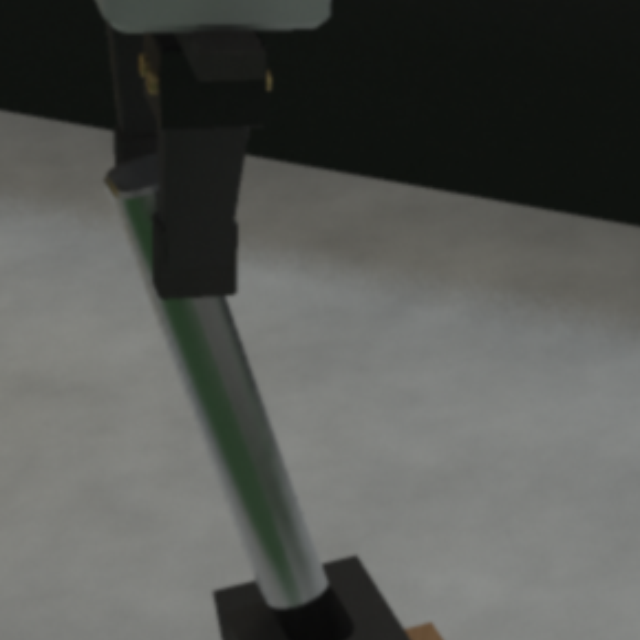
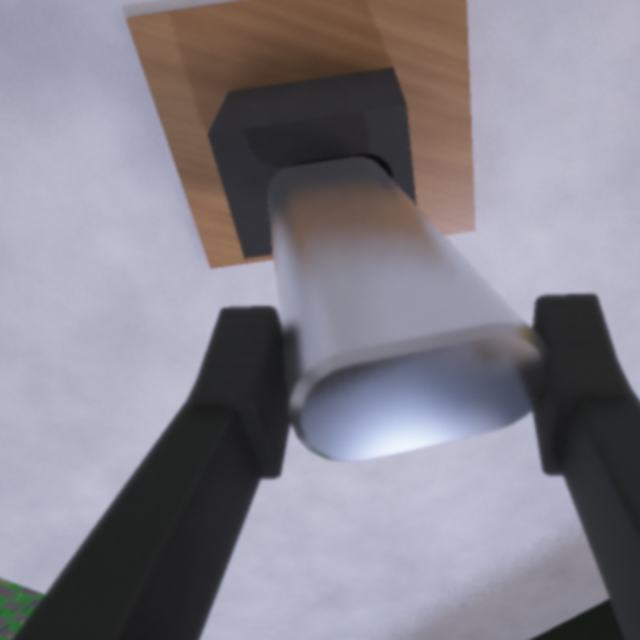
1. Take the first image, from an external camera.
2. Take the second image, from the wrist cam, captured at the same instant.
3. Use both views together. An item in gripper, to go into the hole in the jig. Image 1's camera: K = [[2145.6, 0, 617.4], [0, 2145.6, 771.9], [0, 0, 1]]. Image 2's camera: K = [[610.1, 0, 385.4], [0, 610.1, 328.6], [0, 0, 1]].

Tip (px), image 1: (291, 583)
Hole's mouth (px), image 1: (311, 614)
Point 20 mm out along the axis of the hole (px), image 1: (300, 547)
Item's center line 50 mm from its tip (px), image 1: (225, 402)
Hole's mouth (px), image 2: (336, 186)
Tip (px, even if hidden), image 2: (327, 189)
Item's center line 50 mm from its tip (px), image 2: (354, 247)
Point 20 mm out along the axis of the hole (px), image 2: (337, 216)
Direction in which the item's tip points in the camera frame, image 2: [-0.20, -0.43, 0.88]
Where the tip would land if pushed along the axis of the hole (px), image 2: (327, 173)
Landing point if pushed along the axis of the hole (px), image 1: (297, 622)
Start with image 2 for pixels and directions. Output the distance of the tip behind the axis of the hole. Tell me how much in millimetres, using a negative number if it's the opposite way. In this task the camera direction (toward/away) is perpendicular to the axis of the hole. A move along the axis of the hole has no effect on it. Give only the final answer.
-4
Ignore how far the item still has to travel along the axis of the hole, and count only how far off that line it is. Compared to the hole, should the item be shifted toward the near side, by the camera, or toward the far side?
Toward the far side, 4 mm.
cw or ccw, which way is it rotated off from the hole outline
cw
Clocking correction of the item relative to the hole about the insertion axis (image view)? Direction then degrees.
CCW 1.9 deg
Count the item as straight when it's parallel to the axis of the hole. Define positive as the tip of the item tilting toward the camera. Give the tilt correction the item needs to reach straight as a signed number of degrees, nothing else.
9.9
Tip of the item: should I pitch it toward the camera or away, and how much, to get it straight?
Toward, 9.9°
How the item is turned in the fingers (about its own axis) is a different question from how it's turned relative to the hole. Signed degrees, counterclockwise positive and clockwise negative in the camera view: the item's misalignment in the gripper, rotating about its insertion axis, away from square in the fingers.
2.3°
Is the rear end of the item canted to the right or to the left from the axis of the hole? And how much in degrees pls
Right, 6.7°
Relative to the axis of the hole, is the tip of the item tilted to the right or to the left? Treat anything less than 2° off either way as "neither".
Left
